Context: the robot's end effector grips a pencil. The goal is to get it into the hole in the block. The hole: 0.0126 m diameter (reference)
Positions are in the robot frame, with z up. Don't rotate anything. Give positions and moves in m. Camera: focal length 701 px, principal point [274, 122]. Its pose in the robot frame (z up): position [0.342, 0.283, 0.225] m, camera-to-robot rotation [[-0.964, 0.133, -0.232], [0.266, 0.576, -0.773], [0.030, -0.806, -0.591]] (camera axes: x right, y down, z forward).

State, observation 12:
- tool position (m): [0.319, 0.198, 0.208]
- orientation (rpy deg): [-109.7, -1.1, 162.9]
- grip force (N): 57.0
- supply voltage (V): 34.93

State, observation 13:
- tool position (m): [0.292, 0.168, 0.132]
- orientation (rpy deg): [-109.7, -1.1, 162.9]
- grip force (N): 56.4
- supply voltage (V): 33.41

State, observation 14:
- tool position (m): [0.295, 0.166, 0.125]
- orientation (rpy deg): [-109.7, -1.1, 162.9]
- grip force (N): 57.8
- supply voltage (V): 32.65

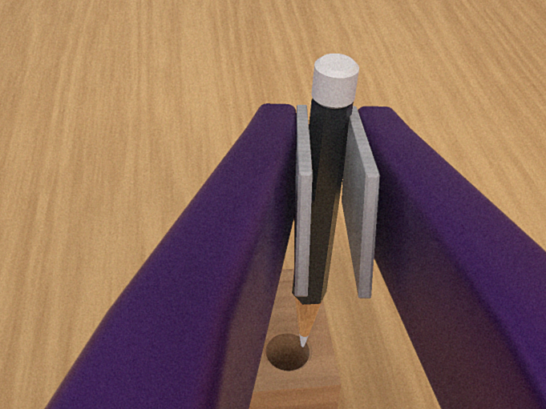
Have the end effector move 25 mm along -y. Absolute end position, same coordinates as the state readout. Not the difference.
[0.295, 0.141, 0.125]
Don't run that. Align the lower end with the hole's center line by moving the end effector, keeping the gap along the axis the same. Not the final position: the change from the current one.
[0.003, -0.005, 0.000]
